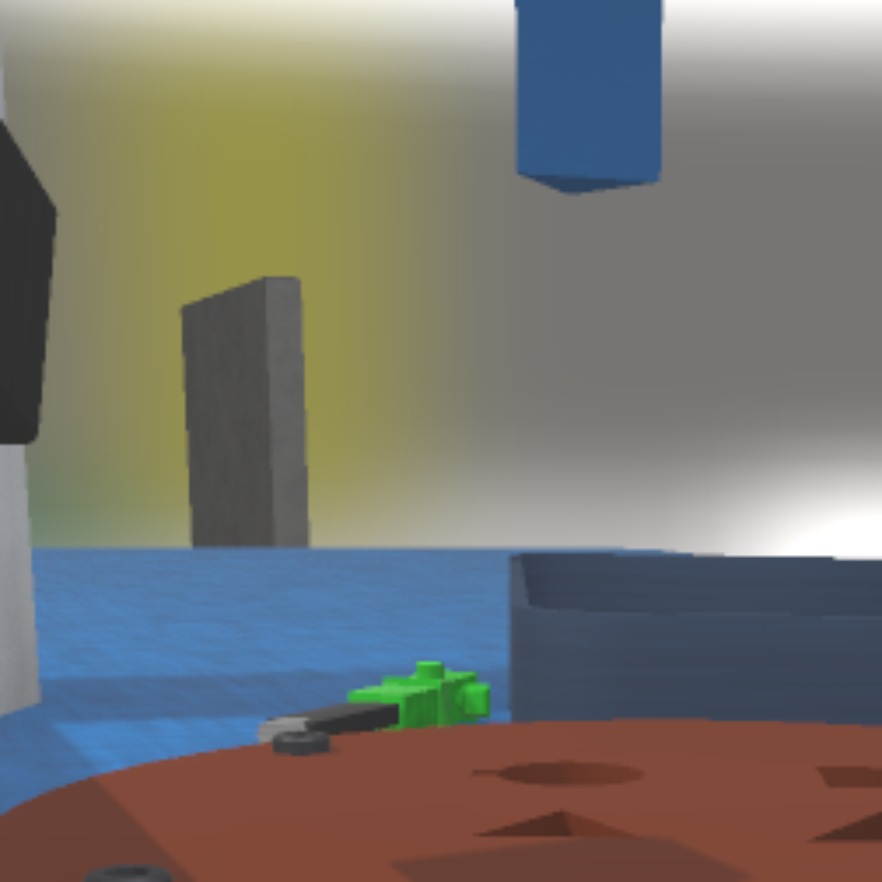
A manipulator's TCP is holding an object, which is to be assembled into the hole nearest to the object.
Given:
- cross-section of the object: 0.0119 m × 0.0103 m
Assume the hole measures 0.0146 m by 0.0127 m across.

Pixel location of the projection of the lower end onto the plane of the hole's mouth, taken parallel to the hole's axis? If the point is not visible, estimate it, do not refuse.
(580, 823)

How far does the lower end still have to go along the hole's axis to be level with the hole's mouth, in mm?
54.0 mm

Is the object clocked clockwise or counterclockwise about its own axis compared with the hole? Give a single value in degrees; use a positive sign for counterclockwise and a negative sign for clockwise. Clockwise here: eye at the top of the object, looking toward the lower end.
11

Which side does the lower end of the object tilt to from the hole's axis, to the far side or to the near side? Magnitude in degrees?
0°

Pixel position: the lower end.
(582, 183)

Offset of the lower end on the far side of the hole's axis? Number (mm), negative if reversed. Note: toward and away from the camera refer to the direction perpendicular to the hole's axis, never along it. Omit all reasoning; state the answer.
1.9

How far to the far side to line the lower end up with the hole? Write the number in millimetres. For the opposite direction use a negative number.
-1.9

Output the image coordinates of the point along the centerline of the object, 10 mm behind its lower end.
(582, 53)

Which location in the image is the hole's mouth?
(559, 827)
